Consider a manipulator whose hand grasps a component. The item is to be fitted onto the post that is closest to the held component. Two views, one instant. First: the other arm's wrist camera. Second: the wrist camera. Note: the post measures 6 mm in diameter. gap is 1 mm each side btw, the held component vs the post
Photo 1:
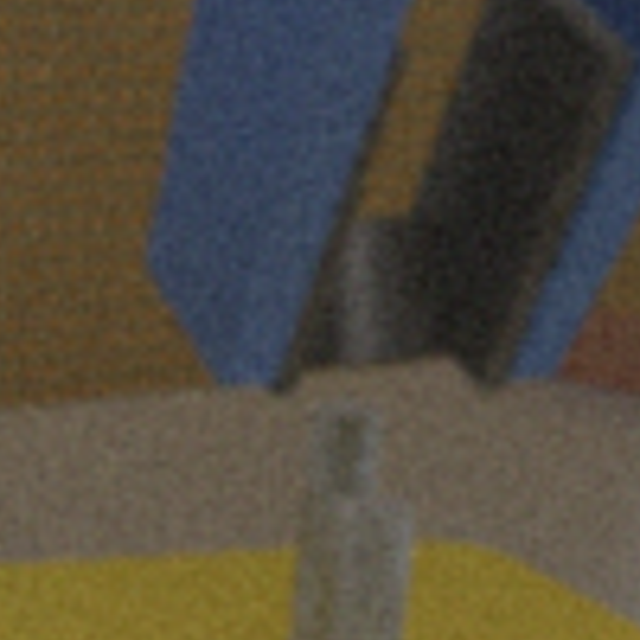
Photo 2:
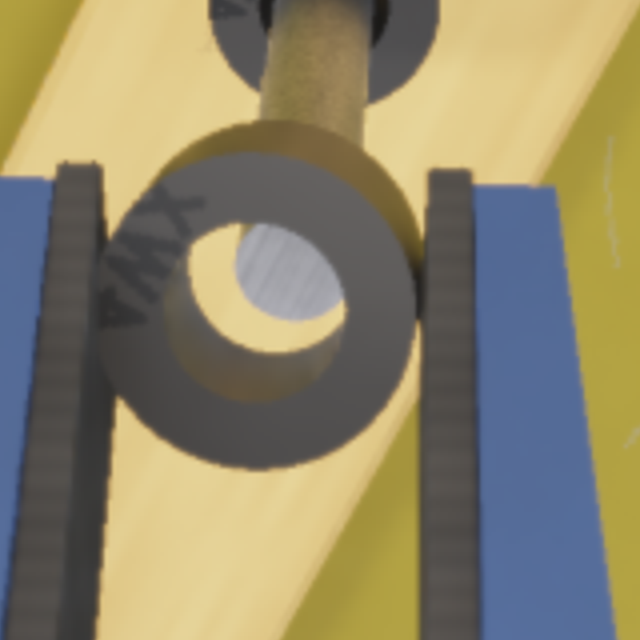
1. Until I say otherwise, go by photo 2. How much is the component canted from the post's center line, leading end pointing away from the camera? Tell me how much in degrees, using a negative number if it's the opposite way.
14
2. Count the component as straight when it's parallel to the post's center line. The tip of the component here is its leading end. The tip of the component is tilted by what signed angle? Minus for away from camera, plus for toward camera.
-14°
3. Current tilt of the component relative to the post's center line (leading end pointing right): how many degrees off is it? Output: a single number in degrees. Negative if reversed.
4
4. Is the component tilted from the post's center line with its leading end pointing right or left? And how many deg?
Right, 4°
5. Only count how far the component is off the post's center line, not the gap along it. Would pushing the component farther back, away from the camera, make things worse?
No
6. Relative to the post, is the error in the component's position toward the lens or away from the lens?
Toward the lens
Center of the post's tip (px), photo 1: (372, 505)
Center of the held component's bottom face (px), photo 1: (347, 366)
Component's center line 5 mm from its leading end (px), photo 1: (342, 296)
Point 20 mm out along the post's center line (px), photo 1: (399, 223)
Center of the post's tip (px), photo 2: (294, 268)
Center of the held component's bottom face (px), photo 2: (274, 268)
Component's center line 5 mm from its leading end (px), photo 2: (264, 290)
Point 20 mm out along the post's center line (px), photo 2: (271, 468)
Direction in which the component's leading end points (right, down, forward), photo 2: [0.09, -0.16, 0.98]
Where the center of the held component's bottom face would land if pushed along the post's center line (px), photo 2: (285, 187)
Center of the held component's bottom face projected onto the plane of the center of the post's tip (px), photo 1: (336, 490)
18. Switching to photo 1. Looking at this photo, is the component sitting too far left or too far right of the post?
It's sitting too far left.
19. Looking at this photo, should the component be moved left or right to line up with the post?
It should be moved right.
